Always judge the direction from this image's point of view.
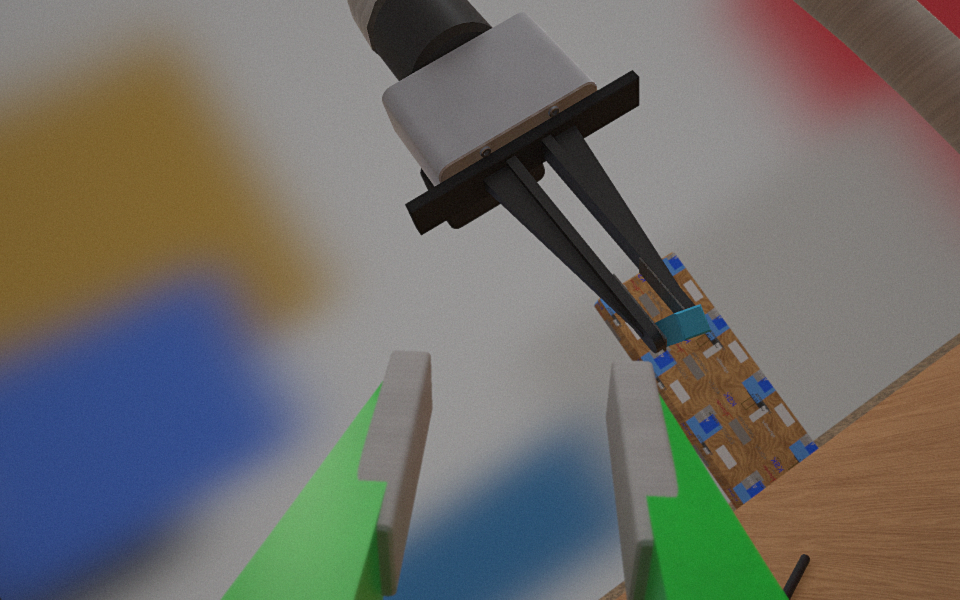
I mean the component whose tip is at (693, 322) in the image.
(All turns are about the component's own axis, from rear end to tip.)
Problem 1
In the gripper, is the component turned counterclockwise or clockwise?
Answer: Clockwise
